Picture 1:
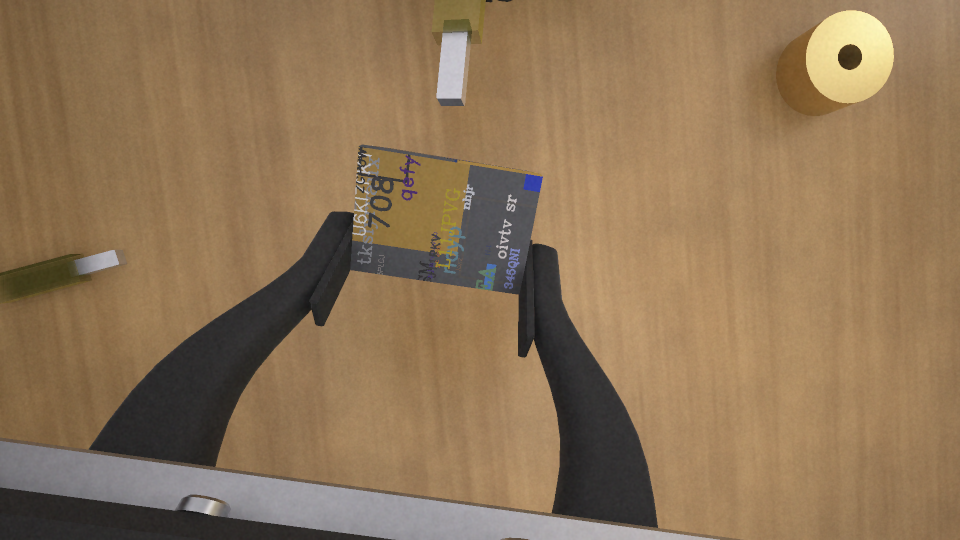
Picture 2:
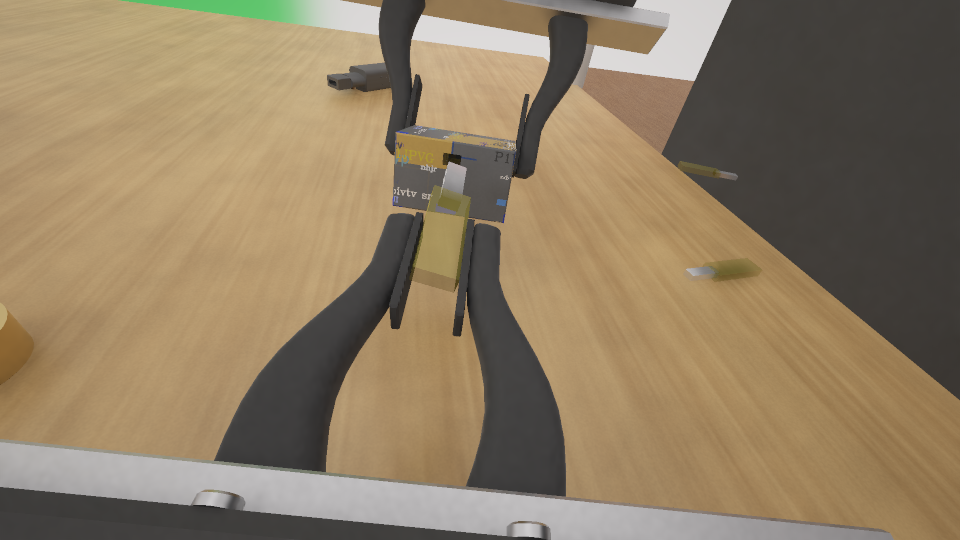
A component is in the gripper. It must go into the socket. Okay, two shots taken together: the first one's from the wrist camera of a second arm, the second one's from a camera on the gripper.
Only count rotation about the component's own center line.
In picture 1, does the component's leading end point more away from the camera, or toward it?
Toward
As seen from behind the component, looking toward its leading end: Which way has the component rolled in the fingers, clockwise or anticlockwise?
Clockwise
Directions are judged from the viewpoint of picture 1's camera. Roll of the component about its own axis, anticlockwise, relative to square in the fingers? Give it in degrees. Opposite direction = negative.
14
